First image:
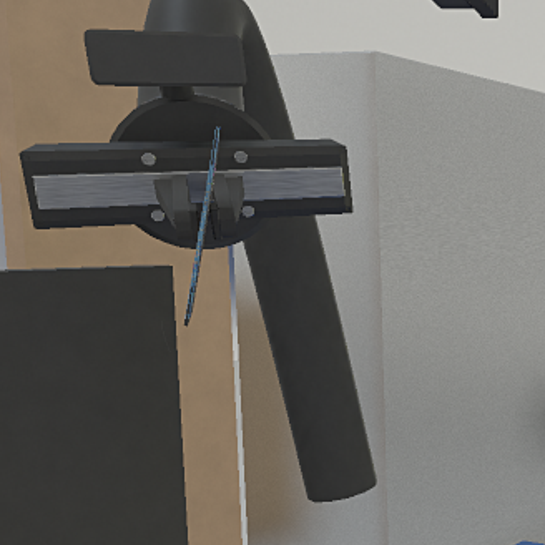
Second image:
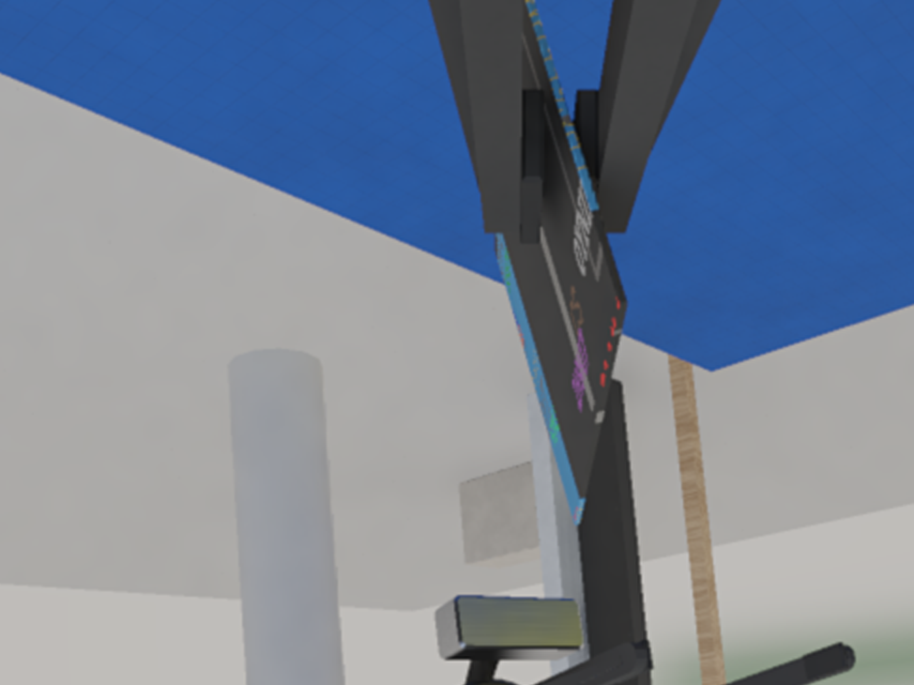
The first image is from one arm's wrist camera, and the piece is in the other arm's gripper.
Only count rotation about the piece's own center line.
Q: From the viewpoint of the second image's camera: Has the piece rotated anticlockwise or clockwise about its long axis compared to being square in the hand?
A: Anticlockwise
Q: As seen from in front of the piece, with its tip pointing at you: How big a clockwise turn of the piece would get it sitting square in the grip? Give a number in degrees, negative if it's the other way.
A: -15
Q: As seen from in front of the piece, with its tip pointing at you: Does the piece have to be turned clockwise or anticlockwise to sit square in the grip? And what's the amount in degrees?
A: 15° anticlockwise
